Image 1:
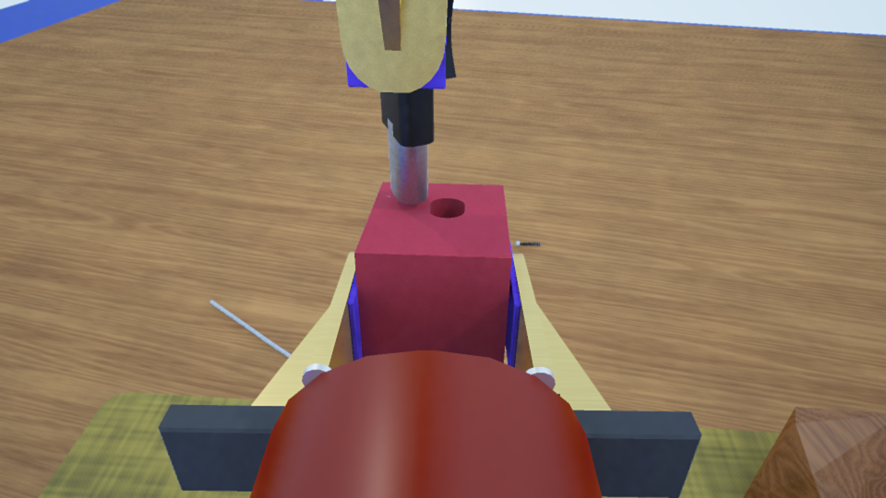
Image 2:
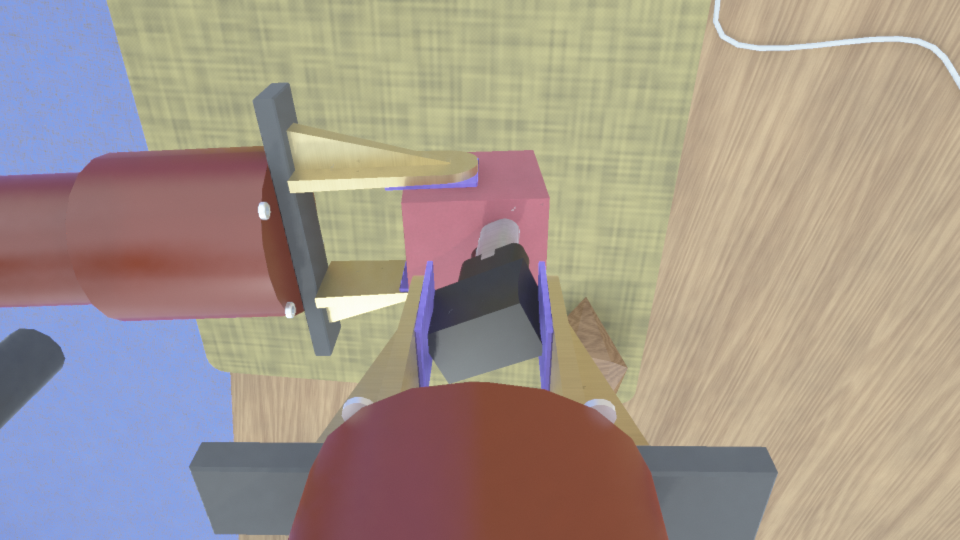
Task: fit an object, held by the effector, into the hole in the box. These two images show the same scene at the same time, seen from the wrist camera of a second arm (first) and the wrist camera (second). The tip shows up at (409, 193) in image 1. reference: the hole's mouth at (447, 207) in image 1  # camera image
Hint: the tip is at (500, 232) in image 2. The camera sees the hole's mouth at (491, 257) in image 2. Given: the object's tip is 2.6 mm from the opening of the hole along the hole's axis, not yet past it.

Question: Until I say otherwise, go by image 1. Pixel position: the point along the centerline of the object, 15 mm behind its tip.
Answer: (407, 138)
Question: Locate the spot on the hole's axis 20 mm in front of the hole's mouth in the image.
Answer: (448, 129)
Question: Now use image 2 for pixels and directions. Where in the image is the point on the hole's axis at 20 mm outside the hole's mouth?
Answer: (496, 295)
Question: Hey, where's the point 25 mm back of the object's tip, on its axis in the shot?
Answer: (492, 280)
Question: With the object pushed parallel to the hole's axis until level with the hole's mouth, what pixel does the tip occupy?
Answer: (499, 228)
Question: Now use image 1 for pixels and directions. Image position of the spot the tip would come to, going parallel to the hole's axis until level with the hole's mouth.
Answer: (409, 202)
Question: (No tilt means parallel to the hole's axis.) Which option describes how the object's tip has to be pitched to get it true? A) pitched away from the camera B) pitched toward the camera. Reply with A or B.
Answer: B
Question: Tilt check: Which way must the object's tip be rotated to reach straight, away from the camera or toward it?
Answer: The tip must be rotated 9° toward the camera.
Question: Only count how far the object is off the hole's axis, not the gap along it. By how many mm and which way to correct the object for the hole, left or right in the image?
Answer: 9 mm right
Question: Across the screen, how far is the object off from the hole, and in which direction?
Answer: 9 mm to the left
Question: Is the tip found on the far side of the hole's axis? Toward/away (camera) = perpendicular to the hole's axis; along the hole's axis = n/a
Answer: yes
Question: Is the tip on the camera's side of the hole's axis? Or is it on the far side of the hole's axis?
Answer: far side
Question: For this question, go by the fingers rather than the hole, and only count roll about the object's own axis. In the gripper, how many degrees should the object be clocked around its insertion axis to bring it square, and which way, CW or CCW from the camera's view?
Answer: 25° CW
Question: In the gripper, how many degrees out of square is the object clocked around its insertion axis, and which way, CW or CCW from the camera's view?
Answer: 25° CCW
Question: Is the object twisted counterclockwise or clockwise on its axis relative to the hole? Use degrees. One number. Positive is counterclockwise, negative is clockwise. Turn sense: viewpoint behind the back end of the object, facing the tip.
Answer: 25
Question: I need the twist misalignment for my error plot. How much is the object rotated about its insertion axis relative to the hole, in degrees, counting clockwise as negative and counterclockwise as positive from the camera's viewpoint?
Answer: 25°
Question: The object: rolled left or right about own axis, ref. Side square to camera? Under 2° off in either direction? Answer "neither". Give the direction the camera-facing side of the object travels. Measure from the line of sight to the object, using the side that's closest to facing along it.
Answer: right
